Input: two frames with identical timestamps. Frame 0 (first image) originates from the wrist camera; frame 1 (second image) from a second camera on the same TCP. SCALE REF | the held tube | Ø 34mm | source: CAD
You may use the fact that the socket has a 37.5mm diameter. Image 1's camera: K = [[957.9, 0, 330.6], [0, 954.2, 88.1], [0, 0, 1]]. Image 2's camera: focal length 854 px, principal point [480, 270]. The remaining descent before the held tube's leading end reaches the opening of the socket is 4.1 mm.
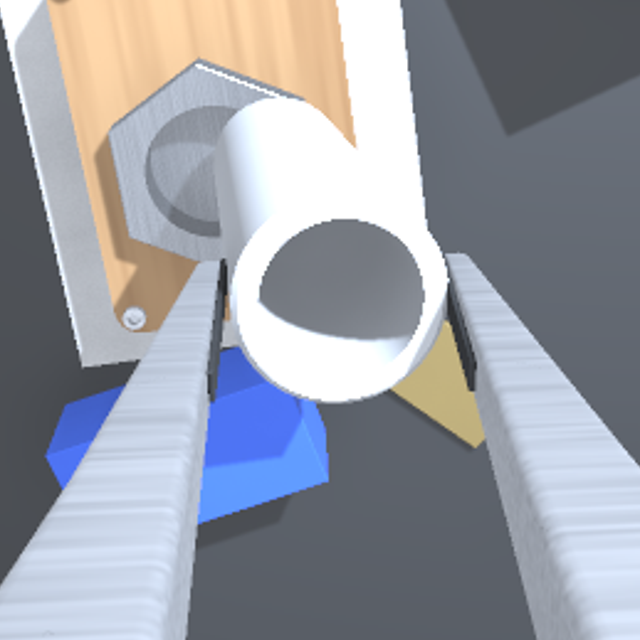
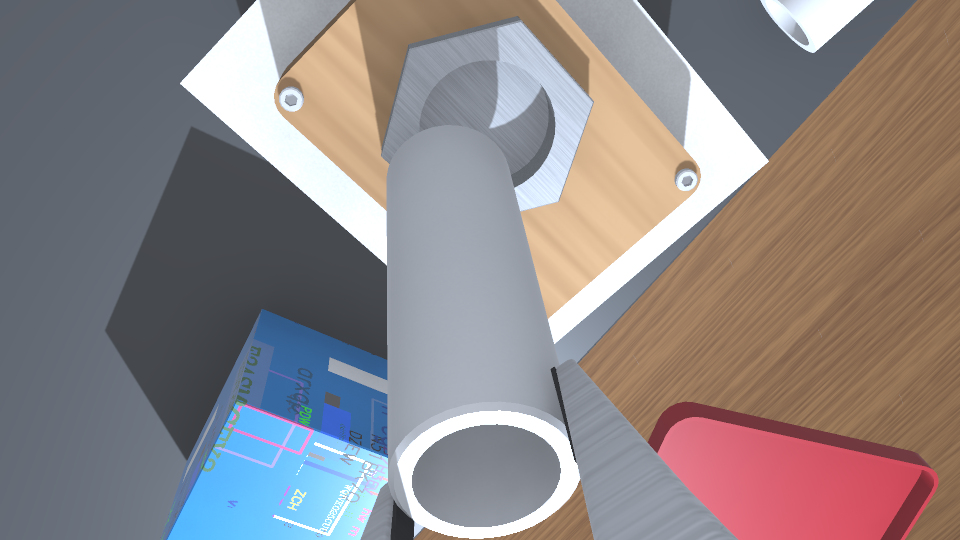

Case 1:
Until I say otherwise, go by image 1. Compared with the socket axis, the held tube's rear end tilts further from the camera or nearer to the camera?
nearer
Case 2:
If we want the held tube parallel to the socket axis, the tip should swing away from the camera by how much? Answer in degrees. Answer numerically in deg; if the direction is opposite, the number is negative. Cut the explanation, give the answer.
-9
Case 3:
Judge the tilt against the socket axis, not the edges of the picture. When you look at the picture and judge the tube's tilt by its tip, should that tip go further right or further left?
The tip should go further right.
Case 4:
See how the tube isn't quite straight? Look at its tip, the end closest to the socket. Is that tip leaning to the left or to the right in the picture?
Left
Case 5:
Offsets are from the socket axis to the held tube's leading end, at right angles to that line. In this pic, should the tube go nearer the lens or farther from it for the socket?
Farther
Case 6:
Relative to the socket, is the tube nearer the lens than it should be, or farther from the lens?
Nearer
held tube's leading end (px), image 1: [278, 161]
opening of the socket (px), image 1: [215, 172]
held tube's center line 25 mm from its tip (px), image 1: [288, 182]
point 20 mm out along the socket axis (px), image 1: [209, 200]
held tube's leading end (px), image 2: [448, 182]
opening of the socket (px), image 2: [487, 129]
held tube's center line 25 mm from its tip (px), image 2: [454, 230]
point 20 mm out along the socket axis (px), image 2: [496, 150]
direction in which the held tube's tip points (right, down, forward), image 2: [-0.09, -0.57, 0.82]
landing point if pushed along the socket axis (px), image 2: [447, 177]
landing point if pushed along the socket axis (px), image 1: [278, 156]
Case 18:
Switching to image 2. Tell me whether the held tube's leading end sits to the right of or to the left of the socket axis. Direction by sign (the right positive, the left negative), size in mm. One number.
-14.3
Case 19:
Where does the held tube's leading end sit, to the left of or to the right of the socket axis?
left
